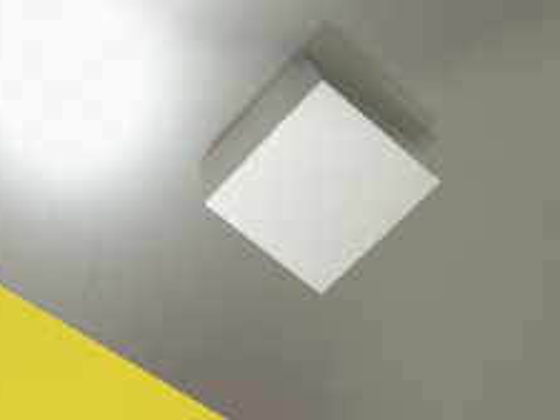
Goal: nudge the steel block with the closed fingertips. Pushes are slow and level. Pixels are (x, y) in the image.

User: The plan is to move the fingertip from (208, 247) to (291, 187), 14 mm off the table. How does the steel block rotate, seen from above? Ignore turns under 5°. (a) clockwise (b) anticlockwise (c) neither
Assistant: c

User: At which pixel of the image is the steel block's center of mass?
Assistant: (313, 173)

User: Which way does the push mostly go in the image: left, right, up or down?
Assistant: right
